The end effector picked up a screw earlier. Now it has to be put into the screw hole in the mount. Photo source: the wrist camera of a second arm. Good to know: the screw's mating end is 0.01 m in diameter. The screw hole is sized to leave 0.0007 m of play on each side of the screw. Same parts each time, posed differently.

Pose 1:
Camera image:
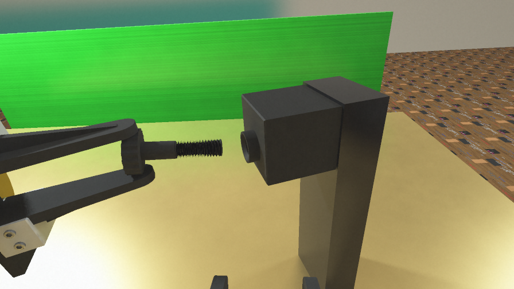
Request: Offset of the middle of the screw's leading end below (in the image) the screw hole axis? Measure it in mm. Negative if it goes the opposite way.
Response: -2
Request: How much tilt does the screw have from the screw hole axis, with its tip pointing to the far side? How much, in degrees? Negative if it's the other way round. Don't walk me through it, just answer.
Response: 0
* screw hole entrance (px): (244, 147)
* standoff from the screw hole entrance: 12 mm

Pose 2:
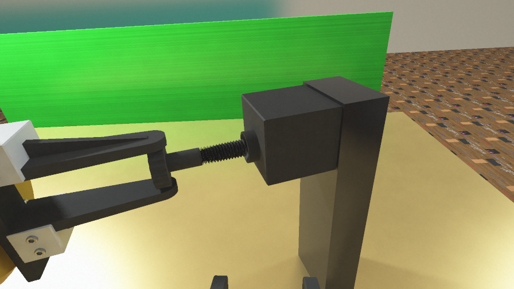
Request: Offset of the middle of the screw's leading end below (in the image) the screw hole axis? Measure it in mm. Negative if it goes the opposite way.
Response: 0
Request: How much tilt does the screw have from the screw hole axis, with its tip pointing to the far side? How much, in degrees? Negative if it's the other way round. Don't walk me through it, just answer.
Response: 0
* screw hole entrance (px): (244, 147)
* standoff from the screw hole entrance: 0 mm

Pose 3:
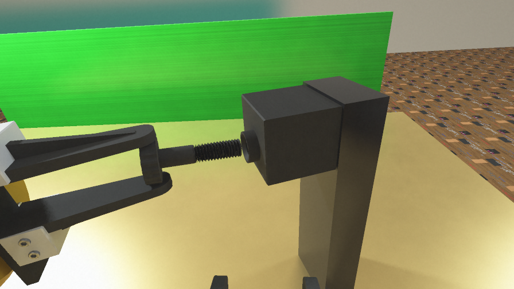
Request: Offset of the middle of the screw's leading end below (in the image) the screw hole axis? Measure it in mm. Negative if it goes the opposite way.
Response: -1
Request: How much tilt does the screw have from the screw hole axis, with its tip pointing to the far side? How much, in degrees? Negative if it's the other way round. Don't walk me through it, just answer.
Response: 2
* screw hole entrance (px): (244, 147)
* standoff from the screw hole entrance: 3 mm

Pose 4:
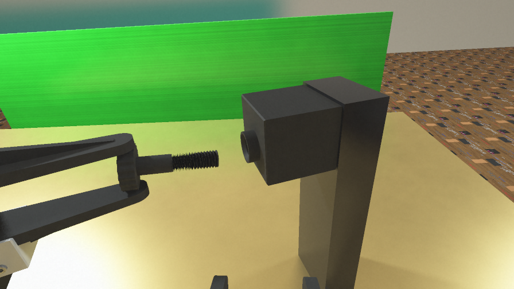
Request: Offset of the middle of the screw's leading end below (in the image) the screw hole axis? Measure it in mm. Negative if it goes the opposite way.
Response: 3
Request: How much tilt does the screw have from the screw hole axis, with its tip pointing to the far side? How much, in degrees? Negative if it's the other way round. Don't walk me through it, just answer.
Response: 4
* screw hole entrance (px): (244, 147)
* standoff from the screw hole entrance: 15 mm
